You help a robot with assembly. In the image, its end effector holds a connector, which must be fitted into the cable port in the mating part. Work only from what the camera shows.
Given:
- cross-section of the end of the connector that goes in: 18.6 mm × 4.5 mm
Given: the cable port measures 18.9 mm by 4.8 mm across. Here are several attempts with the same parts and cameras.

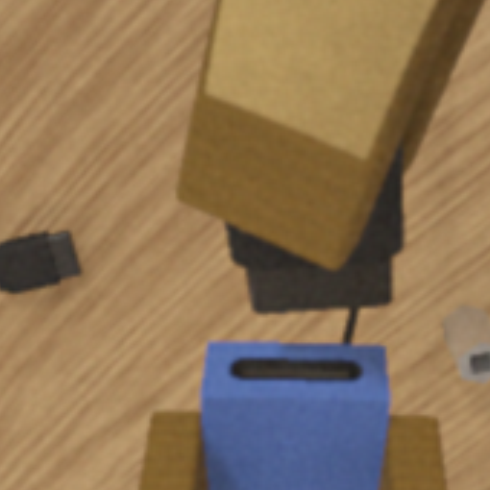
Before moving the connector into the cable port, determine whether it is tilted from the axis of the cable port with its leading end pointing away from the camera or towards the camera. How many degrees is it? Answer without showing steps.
Towards, 2°
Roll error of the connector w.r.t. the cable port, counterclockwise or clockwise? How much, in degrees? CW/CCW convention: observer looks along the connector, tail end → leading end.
0°
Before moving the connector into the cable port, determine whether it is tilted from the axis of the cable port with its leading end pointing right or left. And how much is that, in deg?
Right, 7°

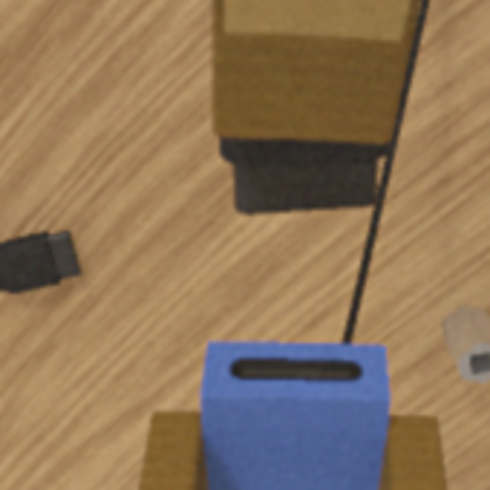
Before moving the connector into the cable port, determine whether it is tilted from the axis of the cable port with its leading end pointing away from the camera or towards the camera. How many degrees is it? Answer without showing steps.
Away, 1°
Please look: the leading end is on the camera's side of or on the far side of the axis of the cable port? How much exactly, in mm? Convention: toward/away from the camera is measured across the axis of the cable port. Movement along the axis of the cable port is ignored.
Far side, 9 mm
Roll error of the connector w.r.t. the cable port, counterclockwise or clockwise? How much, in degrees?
Counterclockwise, 9°
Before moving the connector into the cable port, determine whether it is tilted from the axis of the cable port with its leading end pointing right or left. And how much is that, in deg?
Right, 1°

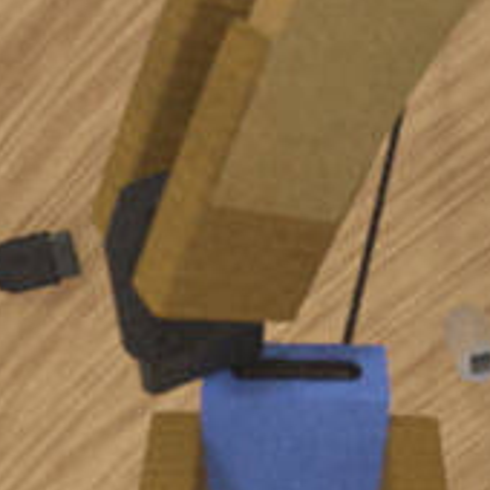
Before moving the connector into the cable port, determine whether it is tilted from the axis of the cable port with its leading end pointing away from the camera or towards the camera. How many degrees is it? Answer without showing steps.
Away, 3°
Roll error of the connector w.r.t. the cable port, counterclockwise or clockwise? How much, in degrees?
Counterclockwise, 30°

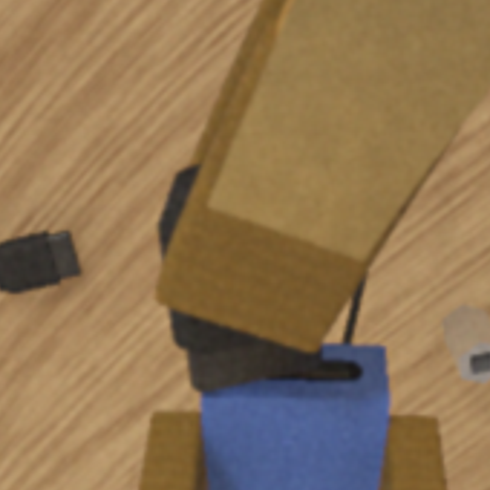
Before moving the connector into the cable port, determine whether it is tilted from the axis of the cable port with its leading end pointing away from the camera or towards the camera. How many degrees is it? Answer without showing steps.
Towards, 2°
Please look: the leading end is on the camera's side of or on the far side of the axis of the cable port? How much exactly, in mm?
Camera's side, 2 mm
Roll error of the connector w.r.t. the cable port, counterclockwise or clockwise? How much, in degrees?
Counterclockwise, 18°
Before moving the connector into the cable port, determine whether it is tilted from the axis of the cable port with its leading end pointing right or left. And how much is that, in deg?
Right, 1°

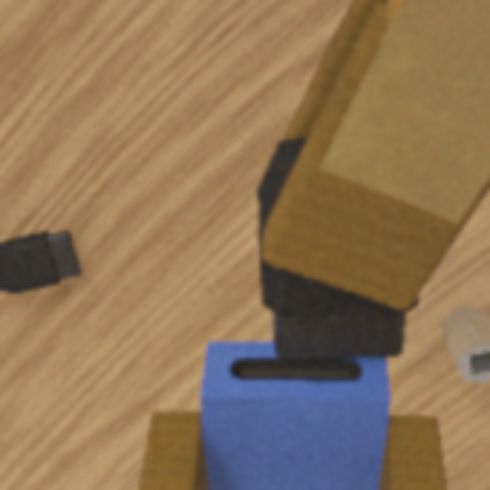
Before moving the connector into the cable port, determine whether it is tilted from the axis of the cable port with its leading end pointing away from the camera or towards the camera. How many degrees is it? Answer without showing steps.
Towards, 8°
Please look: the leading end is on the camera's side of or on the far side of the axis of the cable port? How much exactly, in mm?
Far side, 4 mm
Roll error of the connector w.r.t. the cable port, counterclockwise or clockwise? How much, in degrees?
Counterclockwise, 1°
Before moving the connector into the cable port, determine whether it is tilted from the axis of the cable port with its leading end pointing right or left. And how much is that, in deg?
Right, 2°

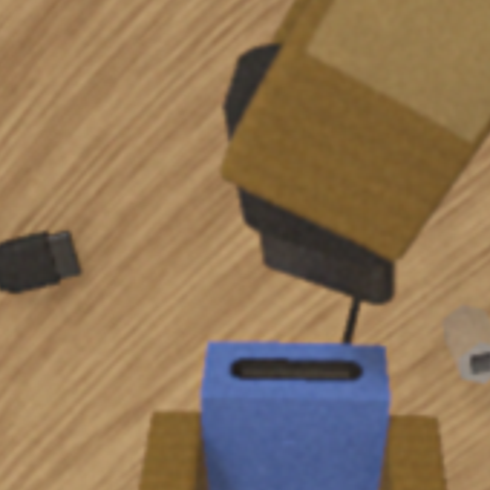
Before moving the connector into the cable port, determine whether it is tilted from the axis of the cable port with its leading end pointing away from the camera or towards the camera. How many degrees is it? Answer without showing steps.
Away, 9°
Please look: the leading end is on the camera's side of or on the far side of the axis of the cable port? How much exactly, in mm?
0 mm
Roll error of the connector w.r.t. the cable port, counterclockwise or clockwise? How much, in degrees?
Clockwise, 31°
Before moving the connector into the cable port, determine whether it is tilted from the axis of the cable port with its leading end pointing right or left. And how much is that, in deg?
Right, 6°

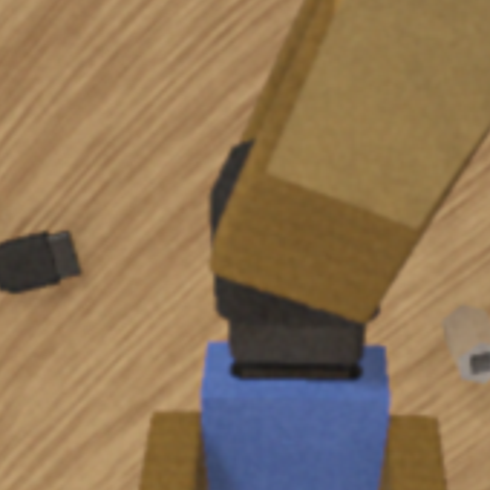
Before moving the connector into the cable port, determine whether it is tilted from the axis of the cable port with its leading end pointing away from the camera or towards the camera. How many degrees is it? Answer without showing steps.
0°
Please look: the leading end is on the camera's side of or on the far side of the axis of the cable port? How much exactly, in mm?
0 mm
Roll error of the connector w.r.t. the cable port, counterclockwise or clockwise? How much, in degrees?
0°
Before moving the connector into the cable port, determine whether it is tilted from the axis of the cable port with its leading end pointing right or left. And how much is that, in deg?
0°

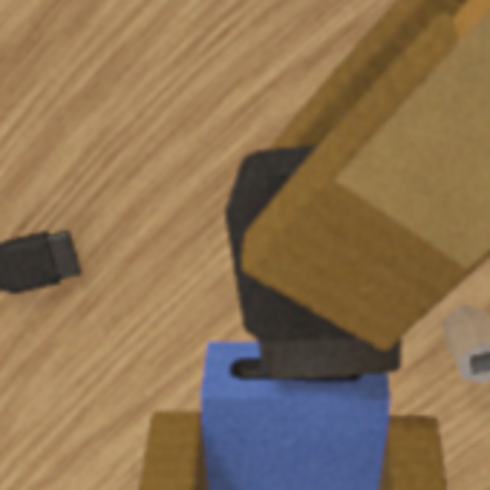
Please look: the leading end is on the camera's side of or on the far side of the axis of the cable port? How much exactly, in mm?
Camera's side, 4 mm
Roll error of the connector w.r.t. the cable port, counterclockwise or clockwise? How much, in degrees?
0°
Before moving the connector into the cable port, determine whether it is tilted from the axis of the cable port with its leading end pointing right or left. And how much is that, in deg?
Right, 6°
